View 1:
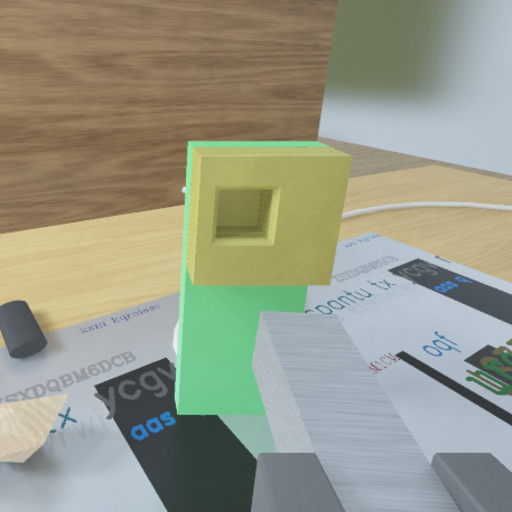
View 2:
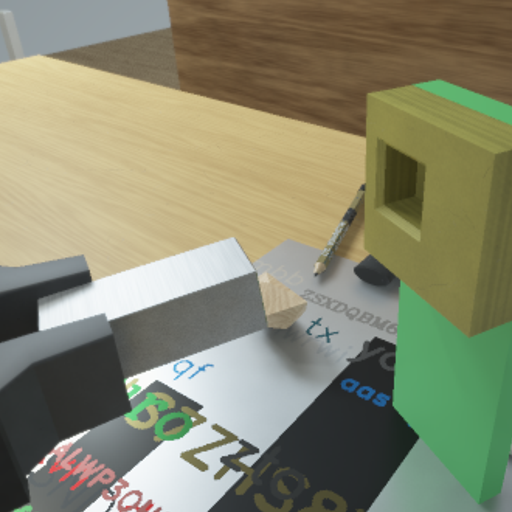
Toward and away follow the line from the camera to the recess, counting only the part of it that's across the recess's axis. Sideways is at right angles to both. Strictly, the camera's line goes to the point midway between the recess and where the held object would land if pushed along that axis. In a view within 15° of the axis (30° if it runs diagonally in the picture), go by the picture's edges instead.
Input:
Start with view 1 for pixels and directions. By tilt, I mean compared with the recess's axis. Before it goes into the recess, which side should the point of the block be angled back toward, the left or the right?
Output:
It should be angled back toward the left.
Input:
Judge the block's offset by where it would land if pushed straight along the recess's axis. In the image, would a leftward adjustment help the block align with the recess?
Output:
No
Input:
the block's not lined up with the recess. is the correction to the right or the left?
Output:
to the right
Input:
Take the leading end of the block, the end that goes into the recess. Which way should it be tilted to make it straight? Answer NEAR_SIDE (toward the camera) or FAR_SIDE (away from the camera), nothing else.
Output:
FAR_SIDE
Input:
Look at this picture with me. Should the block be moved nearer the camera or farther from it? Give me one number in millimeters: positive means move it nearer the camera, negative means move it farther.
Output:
+13.0 mm
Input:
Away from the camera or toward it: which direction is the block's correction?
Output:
Toward the camera.
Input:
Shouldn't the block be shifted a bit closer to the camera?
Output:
Yes
